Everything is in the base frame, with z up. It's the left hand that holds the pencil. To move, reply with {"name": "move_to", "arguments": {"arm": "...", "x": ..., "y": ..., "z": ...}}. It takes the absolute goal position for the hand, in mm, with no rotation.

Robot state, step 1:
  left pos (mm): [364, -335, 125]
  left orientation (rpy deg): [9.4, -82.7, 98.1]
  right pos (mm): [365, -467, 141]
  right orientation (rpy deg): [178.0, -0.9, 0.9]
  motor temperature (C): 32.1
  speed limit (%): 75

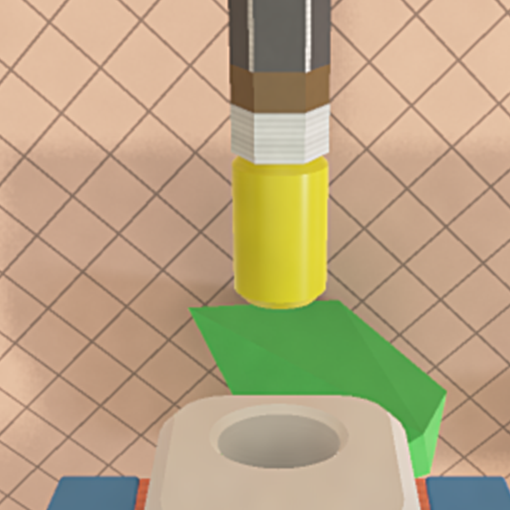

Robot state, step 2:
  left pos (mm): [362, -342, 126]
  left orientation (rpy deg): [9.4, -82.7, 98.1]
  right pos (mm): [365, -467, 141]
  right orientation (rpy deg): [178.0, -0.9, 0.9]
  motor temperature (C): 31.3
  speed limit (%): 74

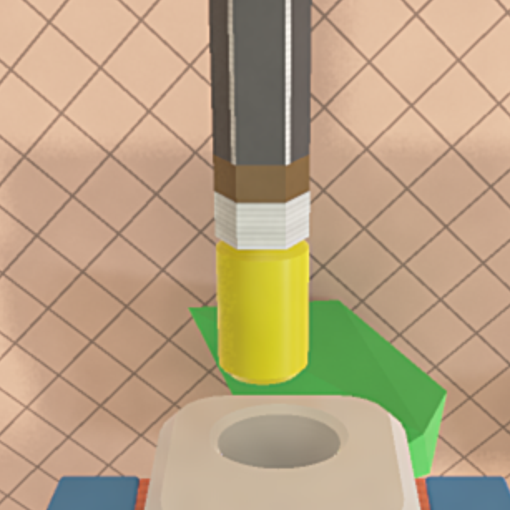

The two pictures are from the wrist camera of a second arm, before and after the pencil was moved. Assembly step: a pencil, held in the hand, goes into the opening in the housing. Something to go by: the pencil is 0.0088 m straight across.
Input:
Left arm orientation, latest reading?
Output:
[9.4, -82.7, 98.1]

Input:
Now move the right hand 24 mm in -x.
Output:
{"name": "move_to", "arguments": {"arm": "right", "x": 341, "y": -467, "z": 141}}
